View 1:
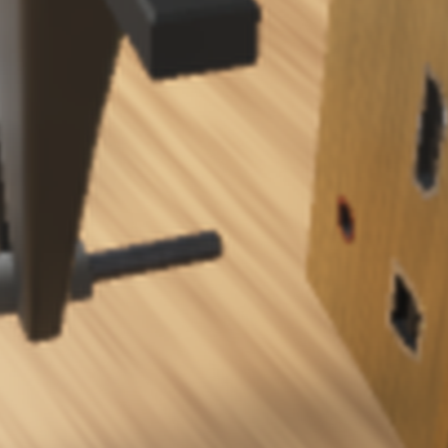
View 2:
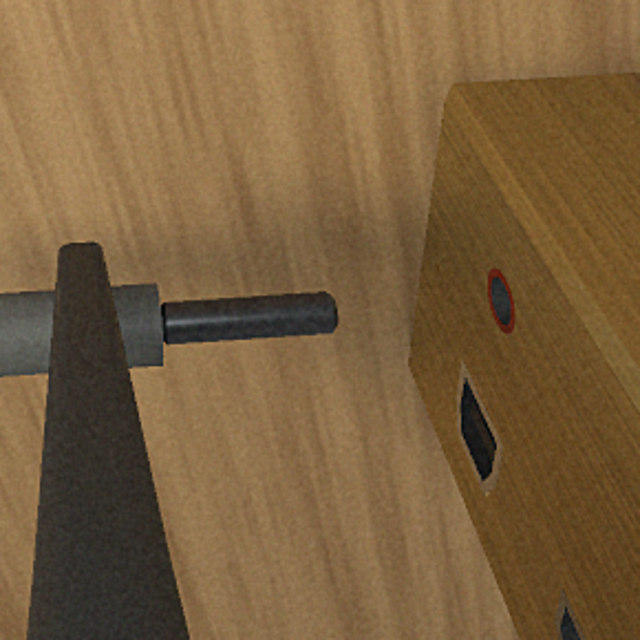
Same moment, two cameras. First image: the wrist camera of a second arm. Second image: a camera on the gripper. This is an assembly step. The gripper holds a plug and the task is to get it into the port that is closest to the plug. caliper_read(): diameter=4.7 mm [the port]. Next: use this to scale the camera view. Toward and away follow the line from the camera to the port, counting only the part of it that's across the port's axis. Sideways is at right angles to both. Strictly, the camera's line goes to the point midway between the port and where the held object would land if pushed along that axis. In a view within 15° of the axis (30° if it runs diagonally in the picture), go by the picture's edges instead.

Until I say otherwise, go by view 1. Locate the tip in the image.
[220, 243]
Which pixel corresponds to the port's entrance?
[345, 219]
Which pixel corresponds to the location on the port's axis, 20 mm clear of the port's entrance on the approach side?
[200, 246]
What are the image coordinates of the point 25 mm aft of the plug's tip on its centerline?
[31, 279]
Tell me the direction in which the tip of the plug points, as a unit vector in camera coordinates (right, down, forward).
[0.95, -0.19, 0.26]
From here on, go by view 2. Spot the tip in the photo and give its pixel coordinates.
[334, 312]
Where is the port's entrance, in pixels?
[501, 300]
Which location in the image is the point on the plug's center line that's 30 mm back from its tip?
[41, 331]
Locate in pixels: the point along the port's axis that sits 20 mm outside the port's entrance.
[308, 313]
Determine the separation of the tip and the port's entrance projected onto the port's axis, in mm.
17.3 mm
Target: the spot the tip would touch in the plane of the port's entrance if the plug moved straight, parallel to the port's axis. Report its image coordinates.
[500, 300]
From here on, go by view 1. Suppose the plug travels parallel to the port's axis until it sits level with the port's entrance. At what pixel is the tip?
[345, 220]
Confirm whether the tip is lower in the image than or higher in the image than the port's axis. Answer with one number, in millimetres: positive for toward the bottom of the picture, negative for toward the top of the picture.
0.1
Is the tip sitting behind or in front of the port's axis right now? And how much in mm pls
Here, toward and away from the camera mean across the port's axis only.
0.0 mm
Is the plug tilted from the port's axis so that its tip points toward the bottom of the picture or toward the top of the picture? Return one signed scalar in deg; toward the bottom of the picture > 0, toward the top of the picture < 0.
0
